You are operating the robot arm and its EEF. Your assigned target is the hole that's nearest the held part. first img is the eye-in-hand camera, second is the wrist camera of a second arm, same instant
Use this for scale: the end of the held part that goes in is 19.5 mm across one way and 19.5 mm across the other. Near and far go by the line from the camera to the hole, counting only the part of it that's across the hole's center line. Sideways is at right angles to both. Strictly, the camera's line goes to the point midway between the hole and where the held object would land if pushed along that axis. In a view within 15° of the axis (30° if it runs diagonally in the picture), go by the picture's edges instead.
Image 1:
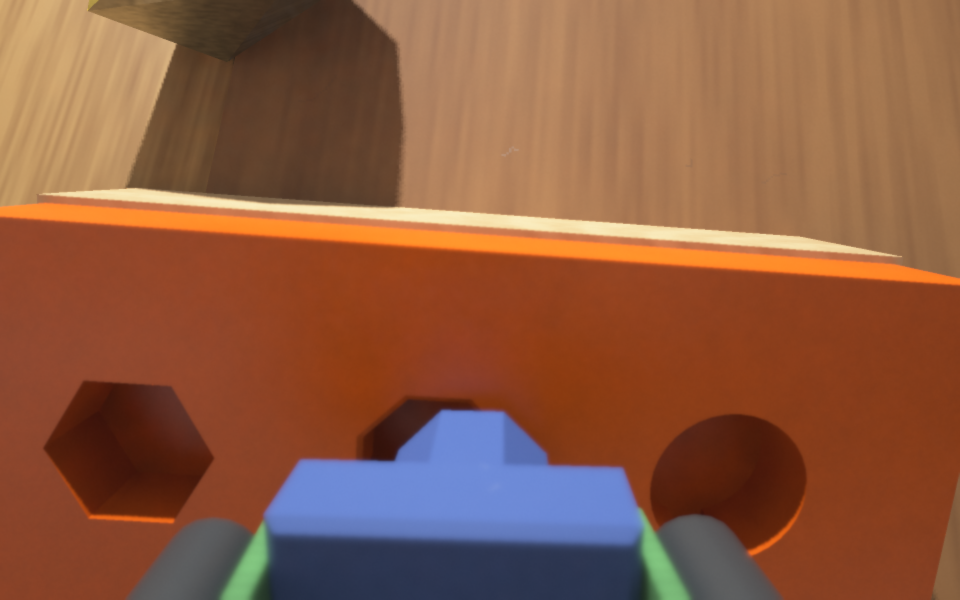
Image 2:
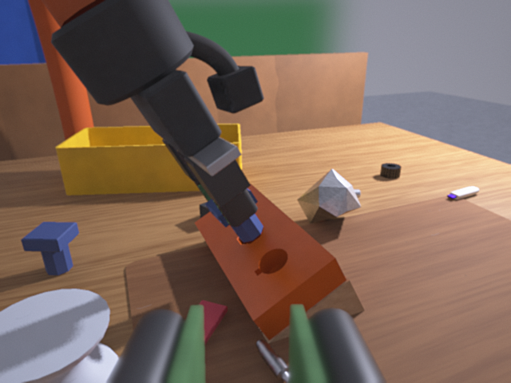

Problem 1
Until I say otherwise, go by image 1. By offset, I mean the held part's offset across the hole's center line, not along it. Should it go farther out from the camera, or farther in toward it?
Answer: Farther out from the camera, 0.7 mm.
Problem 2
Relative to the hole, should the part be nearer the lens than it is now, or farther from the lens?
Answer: Farther
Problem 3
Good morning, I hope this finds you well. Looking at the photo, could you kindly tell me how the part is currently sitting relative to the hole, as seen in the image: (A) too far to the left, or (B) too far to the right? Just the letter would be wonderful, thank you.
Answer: B
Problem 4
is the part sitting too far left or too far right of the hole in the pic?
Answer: too far right
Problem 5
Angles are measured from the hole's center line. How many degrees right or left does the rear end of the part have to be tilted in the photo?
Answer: 4.0° right.
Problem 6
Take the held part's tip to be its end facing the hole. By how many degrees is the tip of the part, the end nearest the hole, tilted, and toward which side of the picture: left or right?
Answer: 4.0° to the right
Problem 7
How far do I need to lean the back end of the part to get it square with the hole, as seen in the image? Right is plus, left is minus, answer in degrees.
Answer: 4.0°
